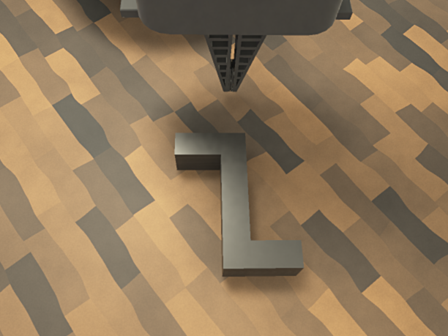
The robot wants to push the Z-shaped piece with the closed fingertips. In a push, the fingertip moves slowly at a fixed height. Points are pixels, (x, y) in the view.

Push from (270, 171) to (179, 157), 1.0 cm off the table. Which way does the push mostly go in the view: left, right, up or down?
left

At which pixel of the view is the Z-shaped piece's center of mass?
(234, 202)

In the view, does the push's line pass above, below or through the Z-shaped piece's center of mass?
Above it

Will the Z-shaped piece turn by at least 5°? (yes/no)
yes
